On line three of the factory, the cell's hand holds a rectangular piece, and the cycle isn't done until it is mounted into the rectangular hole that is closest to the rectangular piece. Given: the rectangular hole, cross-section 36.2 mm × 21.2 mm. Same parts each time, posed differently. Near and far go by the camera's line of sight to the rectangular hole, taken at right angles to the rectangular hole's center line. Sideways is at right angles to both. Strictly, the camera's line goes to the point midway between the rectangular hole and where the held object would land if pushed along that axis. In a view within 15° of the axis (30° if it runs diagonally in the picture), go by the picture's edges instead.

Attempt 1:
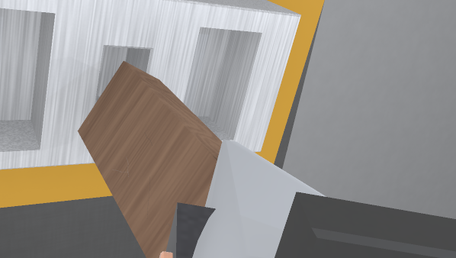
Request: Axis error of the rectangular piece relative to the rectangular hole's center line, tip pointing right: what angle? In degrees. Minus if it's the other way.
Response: -1
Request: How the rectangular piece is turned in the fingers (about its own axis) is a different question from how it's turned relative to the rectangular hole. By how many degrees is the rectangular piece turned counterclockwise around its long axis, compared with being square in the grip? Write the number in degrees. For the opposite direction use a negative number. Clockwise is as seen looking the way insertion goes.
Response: -25
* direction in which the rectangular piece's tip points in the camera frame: [-0.48, -0.41, 0.78]

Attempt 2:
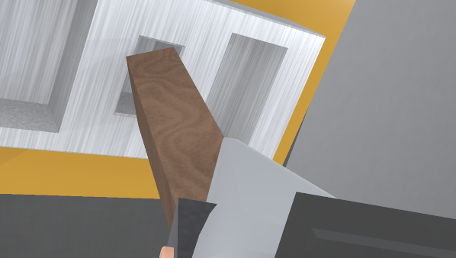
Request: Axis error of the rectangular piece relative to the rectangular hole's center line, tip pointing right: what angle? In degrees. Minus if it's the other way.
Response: 11
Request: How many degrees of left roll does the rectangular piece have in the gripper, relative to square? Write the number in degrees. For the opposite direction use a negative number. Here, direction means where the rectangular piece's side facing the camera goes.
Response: 19
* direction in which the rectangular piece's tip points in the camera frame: [-0.28, -0.49, 0.83]

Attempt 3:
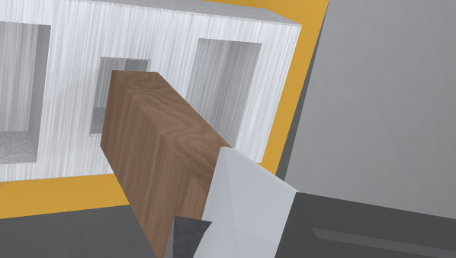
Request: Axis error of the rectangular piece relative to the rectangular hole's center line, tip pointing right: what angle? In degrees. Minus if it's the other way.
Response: 0
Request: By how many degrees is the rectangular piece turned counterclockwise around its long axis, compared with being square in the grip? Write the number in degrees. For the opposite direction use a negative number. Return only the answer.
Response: 0
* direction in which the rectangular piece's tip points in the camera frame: [-0.43, -0.38, 0.82]

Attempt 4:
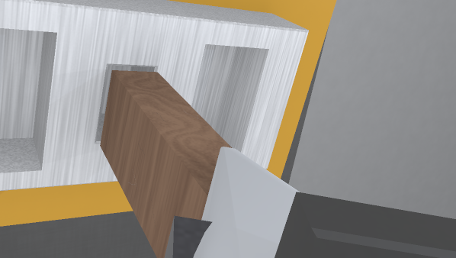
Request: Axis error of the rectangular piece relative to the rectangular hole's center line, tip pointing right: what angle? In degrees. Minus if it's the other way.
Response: 0
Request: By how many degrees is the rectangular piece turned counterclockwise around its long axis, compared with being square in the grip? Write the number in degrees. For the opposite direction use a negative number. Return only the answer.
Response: 0
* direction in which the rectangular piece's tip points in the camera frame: [-0.43, -0.38, 0.82]

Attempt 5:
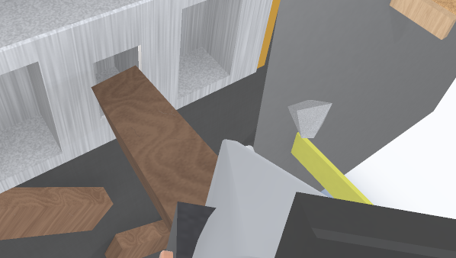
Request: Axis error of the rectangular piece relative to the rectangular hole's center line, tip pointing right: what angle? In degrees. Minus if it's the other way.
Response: 0
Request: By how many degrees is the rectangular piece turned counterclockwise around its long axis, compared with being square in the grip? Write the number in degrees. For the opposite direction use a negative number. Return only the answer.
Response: 31
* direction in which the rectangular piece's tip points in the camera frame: [-0.43, -0.38, 0.82]

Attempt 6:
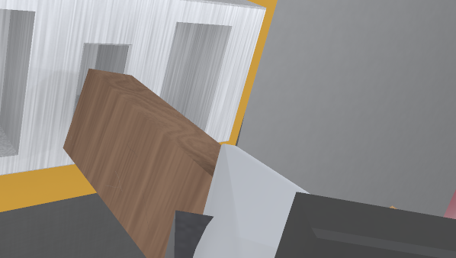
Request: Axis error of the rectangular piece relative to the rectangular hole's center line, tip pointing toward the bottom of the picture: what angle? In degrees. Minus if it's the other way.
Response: 0
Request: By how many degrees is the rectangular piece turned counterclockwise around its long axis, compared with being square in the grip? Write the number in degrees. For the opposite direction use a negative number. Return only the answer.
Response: -11
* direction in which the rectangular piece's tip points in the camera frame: [-0.59, -0.38, 0.71]

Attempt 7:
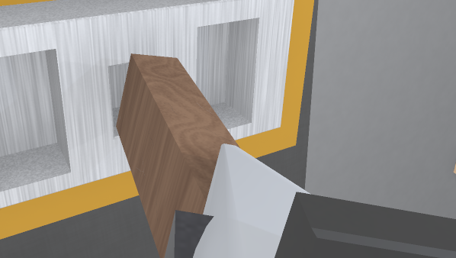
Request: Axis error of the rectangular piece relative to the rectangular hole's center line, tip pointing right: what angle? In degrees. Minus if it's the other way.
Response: 10
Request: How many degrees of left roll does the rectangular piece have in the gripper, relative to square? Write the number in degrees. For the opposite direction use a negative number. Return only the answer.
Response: 0
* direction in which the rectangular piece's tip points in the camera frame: [-0.33, -0.46, 0.82]
